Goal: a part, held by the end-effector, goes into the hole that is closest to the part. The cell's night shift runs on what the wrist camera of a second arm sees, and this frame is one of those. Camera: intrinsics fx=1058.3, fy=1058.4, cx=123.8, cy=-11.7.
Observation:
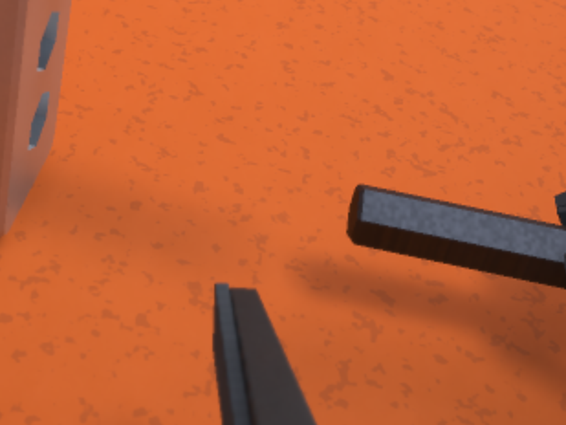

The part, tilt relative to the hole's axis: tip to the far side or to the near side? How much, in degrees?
near side, 4°

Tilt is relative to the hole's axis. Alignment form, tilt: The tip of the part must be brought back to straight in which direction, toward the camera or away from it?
The tip must be brought back 4° away from the camera.

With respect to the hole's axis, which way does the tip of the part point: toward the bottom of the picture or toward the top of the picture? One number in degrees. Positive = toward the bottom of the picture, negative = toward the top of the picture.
+3

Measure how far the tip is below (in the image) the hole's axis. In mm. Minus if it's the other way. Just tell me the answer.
+1.0

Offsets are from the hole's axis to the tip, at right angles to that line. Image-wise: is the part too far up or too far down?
Too far down

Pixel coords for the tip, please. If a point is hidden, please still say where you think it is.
(352, 212)

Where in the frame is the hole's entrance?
(39, 120)

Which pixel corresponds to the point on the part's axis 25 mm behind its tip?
(530, 249)

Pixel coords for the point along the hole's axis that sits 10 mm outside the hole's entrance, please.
(103, 137)

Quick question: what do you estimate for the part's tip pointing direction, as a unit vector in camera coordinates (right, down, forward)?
[-0.98, -0.19, 0.07]

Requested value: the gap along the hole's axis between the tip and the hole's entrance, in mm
47.0 mm

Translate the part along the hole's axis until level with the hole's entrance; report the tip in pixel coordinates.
(37, 126)

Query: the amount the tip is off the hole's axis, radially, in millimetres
1.0 mm
